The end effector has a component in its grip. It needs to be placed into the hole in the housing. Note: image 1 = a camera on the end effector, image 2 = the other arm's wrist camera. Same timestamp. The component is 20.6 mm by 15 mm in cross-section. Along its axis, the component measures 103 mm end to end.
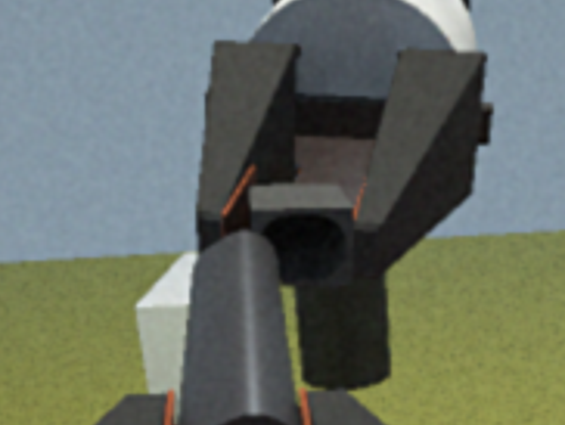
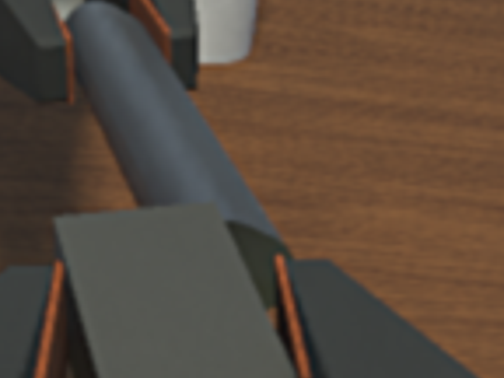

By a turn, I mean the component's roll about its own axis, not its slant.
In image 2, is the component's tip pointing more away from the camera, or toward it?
toward
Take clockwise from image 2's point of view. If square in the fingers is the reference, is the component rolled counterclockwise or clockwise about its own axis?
clockwise
